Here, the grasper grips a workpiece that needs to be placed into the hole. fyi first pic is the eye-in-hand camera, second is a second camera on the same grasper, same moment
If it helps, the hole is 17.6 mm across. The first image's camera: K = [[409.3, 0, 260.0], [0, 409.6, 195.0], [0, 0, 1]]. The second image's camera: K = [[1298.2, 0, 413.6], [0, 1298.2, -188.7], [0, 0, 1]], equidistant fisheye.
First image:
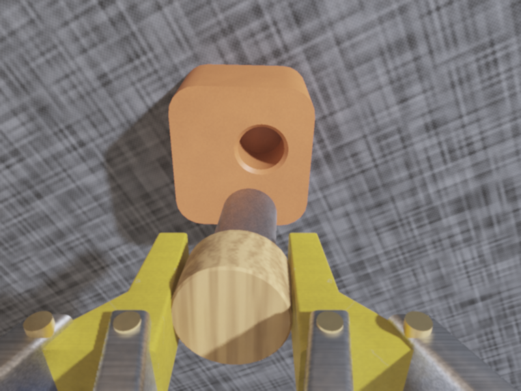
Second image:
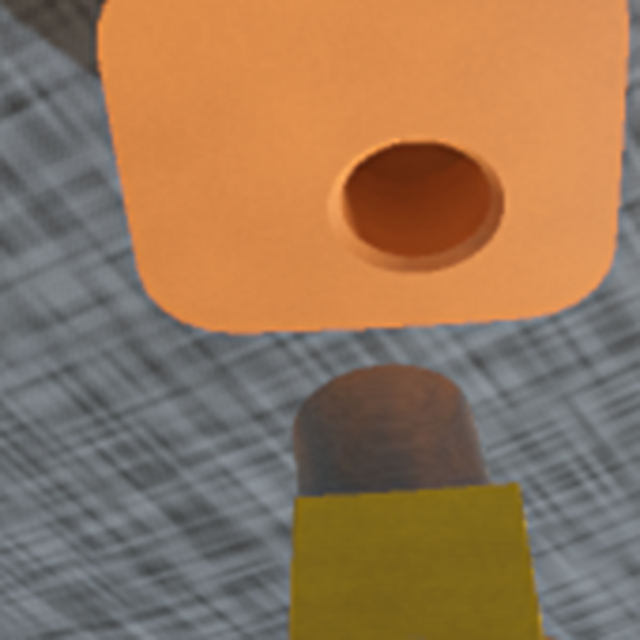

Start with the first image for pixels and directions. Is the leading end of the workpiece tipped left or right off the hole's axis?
Right
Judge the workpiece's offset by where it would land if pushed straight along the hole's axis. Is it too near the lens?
No
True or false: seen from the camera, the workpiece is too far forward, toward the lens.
False
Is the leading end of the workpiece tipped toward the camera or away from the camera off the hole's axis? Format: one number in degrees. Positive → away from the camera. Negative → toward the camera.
6
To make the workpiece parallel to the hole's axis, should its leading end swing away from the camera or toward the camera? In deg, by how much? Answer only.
Toward, 6°
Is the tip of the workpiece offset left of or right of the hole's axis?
Left
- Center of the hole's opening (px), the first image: [261, 150]
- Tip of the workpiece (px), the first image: [249, 213]
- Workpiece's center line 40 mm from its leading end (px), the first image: [234, 296]
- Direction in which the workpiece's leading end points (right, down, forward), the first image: [0.06, -0.40, 0.91]
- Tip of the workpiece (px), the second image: [383, 429]
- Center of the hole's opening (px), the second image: [416, 208]
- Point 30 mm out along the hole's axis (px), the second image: [433, 397]
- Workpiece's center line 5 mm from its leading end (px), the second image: [390, 467]
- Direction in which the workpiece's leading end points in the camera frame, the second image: [-0.15, -0.30, 0.94]
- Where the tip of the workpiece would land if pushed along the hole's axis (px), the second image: [372, 187]
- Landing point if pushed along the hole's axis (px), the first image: [251, 161]
